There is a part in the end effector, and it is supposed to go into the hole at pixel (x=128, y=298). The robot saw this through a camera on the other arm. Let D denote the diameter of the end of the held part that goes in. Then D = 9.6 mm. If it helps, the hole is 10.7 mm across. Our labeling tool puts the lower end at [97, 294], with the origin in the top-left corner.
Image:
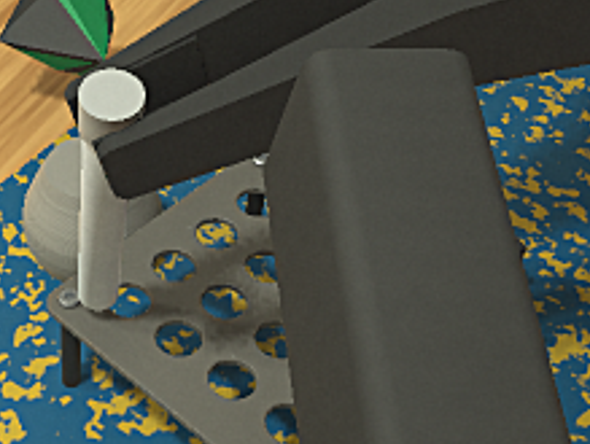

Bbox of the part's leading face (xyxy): [79, 278, 116, 310]
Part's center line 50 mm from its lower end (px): [106, 171]
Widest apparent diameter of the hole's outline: 45 px
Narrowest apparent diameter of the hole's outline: 34 px
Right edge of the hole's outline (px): [151, 299]
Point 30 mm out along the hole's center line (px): [132, 209]
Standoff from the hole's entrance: 5.5 mm
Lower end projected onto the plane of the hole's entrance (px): [97, 309]

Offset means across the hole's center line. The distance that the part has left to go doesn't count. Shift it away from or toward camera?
Away

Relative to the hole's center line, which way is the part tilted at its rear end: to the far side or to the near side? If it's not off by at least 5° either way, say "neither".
Near side

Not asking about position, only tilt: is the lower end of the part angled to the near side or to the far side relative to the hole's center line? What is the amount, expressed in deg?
Far side, 13°

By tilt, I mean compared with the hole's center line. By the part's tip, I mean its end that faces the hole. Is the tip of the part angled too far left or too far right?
Too far left

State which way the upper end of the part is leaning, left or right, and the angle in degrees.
Right, 2 degrees
